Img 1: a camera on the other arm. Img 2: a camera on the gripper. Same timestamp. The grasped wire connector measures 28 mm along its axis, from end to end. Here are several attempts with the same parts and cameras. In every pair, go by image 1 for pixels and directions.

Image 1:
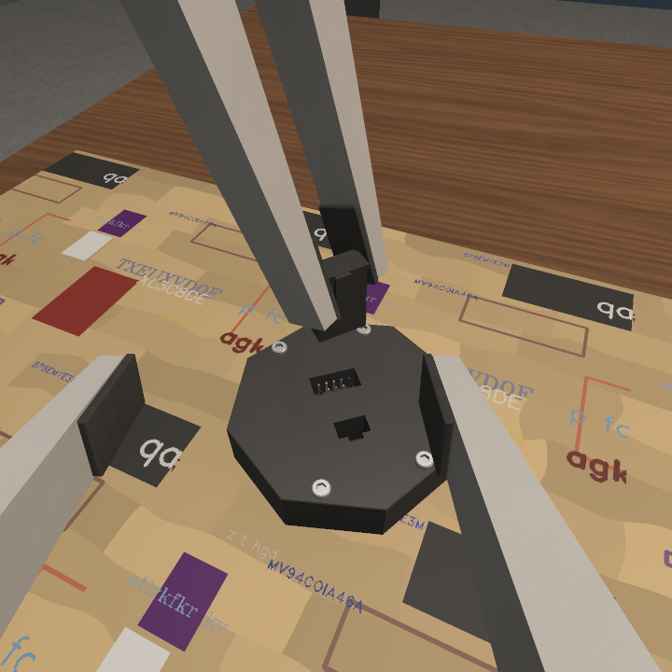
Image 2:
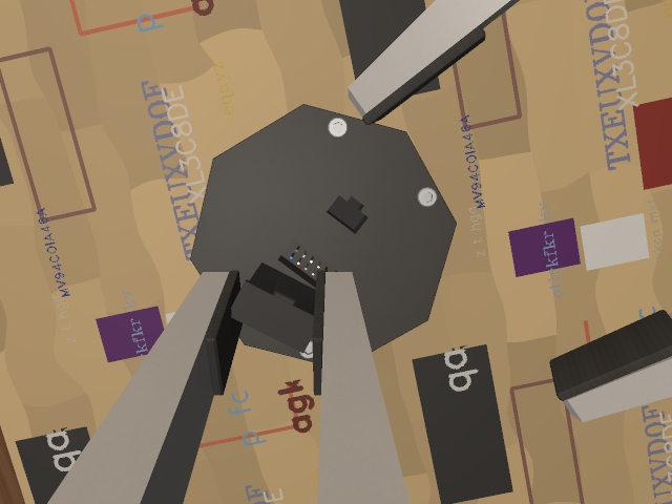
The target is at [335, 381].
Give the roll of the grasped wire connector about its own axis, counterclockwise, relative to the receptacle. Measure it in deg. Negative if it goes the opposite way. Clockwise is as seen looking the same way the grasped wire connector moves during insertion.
9
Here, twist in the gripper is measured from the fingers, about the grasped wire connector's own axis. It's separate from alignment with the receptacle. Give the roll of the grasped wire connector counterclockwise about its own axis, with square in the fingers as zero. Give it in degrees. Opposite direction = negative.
-28
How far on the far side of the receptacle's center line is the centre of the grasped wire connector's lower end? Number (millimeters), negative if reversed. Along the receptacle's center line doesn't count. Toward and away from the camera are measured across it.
6
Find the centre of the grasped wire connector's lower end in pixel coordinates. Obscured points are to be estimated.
[337, 326]
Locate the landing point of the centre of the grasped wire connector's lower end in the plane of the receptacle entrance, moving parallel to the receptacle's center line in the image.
[337, 369]
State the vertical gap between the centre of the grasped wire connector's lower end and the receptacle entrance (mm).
24 mm

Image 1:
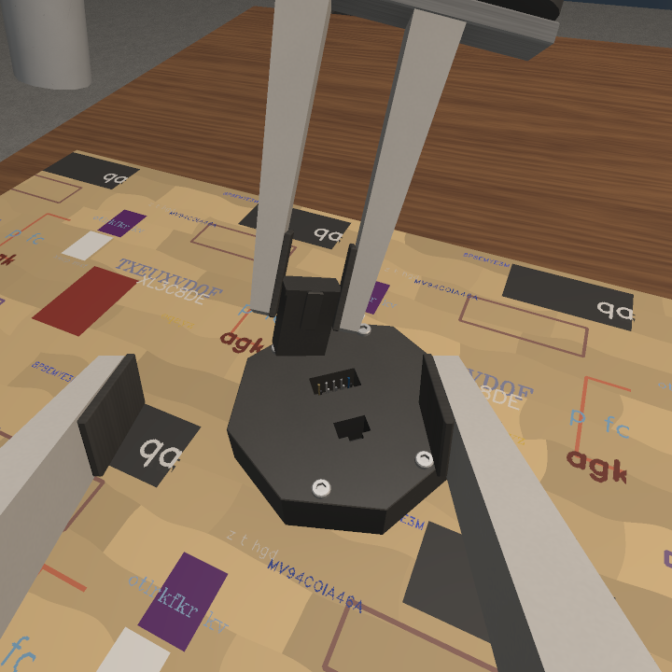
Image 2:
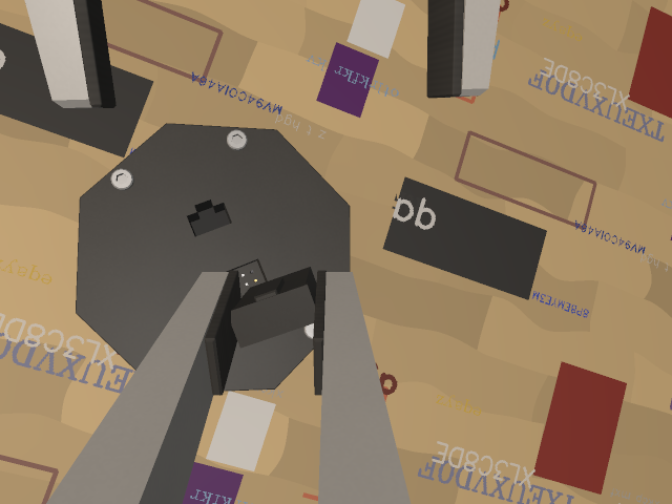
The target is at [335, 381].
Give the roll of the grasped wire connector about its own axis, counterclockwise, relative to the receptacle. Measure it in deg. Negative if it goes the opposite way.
-2
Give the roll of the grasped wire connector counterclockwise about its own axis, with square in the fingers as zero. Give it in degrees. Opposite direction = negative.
19
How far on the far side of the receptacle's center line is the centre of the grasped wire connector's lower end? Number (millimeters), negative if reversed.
4
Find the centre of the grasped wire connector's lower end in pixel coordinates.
[298, 348]
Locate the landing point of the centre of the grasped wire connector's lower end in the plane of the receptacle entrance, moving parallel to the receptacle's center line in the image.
[300, 374]
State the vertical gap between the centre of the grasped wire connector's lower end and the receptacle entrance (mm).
15 mm

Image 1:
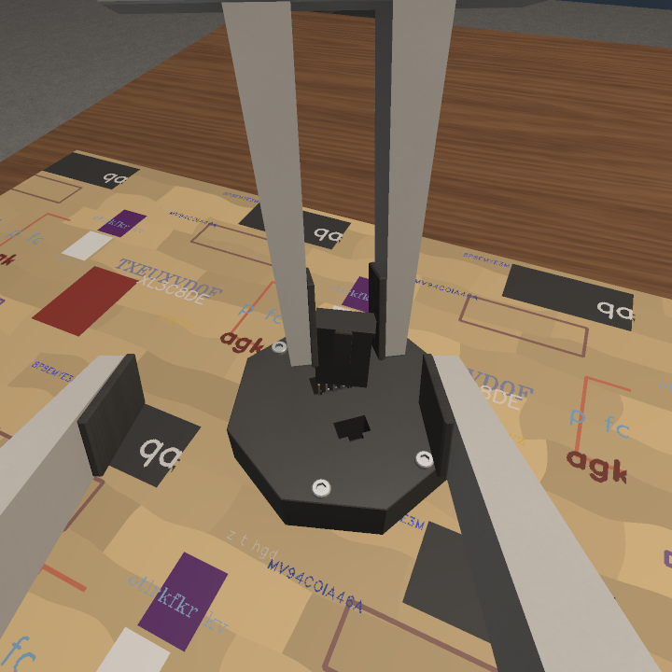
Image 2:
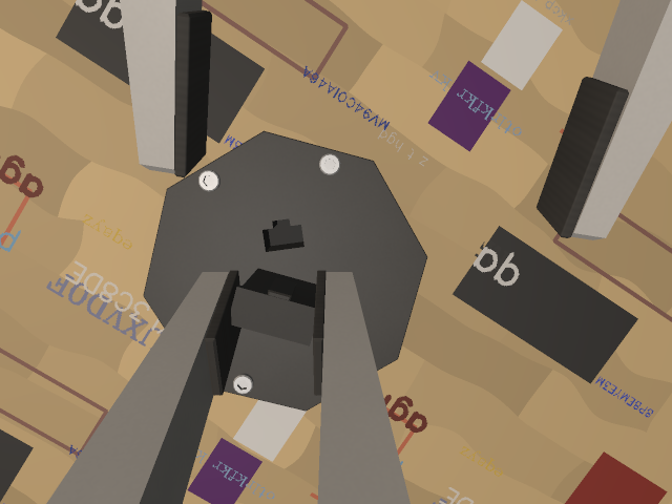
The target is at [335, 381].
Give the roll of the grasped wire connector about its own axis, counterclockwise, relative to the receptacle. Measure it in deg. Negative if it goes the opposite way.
-23
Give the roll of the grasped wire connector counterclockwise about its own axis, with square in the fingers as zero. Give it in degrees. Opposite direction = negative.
-16
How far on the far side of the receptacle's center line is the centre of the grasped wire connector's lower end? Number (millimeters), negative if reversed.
-7
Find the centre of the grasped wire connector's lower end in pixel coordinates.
[342, 376]
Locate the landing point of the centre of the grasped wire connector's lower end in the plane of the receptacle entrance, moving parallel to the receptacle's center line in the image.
[342, 396]
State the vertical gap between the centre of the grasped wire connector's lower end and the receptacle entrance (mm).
12 mm

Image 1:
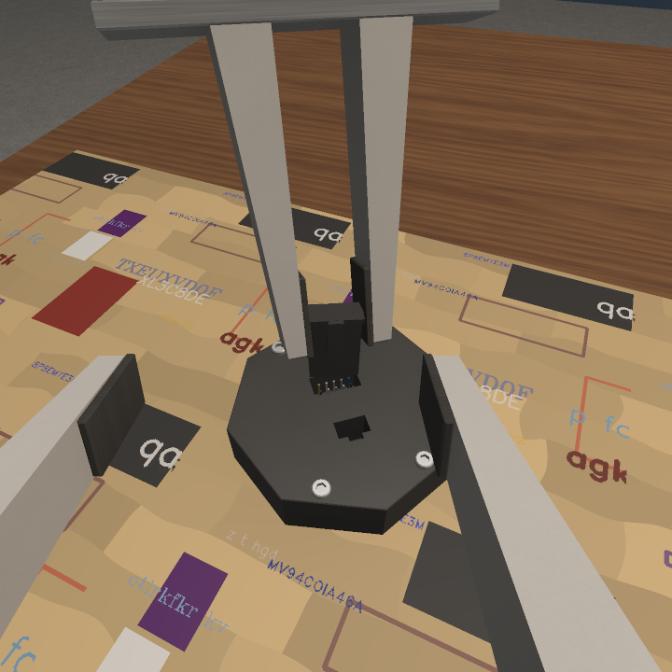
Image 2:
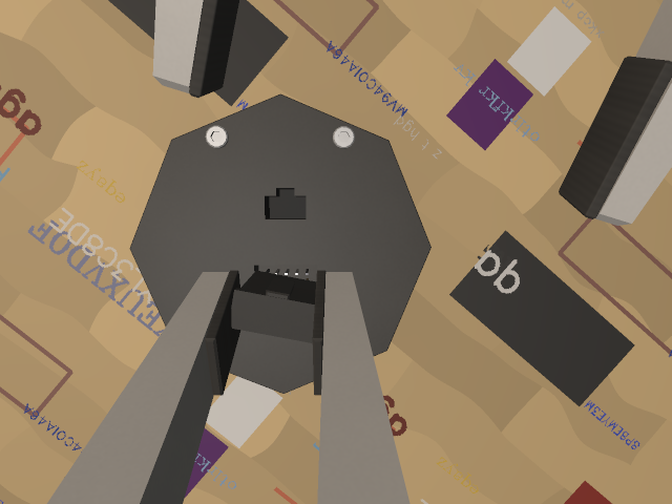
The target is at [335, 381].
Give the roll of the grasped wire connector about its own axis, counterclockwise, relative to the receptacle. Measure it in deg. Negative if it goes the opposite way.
-11
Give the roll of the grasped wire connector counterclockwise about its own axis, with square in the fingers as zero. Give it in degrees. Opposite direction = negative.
-11
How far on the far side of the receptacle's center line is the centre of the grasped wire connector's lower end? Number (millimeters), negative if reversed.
2
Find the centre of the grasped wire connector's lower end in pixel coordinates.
[332, 367]
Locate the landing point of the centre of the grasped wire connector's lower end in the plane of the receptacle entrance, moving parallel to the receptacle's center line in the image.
[332, 377]
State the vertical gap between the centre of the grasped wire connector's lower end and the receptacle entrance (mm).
6 mm

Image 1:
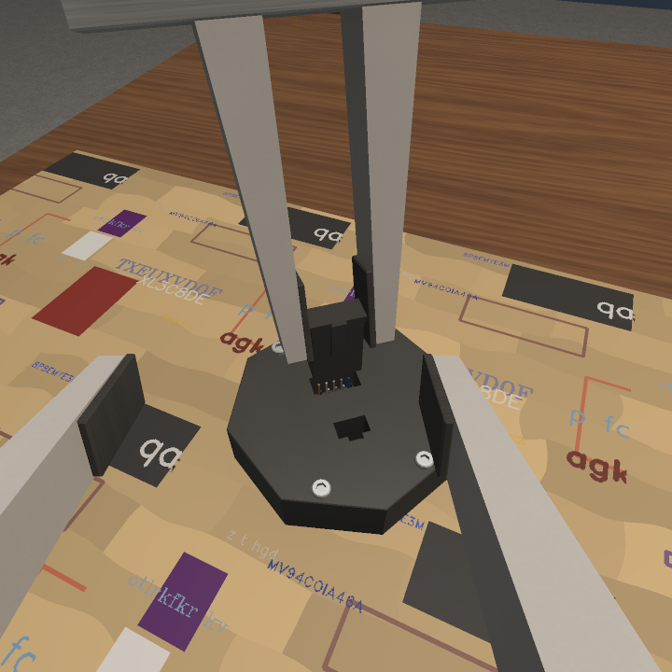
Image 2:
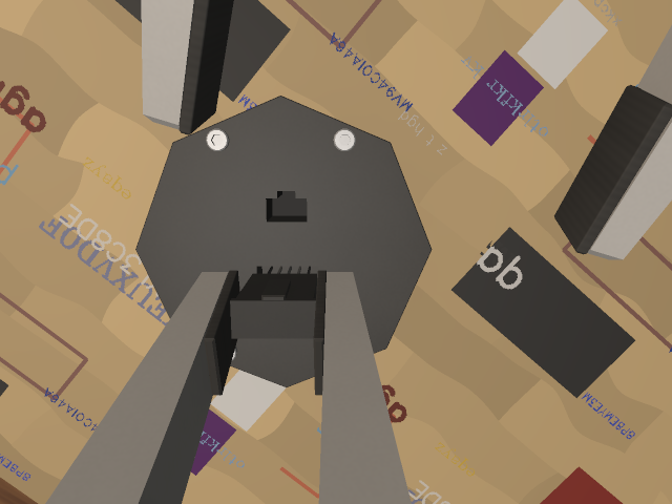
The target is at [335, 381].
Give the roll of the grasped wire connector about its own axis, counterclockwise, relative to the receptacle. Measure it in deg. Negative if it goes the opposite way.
0
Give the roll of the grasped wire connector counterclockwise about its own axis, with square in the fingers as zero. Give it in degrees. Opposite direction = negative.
0
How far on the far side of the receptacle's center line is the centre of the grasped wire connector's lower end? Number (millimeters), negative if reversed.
0
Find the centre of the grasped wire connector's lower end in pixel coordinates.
[334, 367]
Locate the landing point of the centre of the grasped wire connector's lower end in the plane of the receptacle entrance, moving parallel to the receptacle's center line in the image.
[334, 381]
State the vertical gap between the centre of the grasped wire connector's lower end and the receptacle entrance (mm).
9 mm

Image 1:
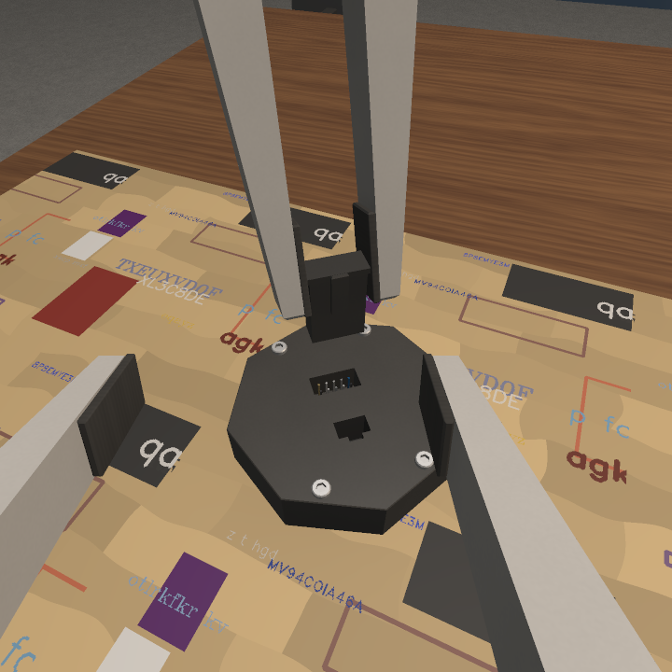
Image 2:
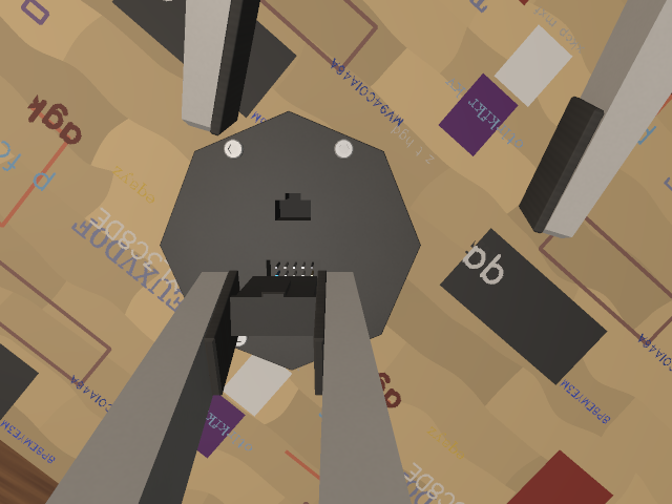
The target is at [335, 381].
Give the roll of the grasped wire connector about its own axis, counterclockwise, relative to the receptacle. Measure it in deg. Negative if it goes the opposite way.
0
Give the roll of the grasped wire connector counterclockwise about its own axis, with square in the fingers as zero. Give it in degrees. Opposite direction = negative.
0
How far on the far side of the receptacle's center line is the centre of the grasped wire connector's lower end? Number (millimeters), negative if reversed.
0
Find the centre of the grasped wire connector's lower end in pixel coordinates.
[334, 329]
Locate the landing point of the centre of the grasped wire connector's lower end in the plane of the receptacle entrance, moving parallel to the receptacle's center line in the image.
[335, 381]
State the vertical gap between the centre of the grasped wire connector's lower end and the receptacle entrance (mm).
29 mm
